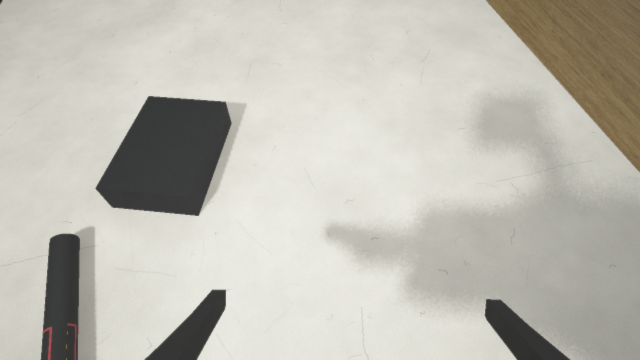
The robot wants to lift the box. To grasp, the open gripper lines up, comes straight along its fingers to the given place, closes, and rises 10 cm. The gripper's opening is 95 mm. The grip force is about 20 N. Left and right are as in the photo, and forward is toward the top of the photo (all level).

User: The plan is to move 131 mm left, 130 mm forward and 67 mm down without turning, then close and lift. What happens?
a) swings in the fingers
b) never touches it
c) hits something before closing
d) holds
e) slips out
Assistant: d
